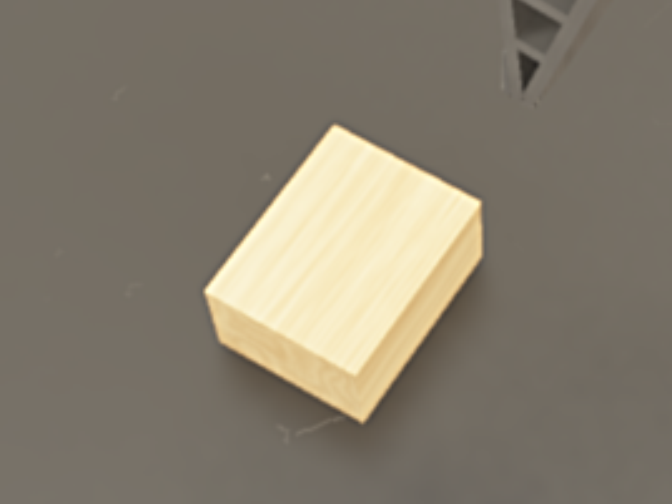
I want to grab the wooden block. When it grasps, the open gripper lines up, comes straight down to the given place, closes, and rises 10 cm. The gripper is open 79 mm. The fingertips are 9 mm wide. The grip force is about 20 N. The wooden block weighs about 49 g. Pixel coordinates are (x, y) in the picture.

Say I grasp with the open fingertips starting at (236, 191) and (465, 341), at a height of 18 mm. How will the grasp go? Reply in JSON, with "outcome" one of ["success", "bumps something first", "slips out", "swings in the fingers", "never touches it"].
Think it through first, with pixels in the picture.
Way in: clear.
The fingers overlap it by 10 mm from their tips.
Width at the pads: 47 mm
Once gripped, the pads press on it about 5° from head-on.
Weight: about 49 g
Center of mass: (348, 272), 0 mm horizontally from the middle of where it's gripped
The pads can hold that.
Answer: {"outcome": "success"}
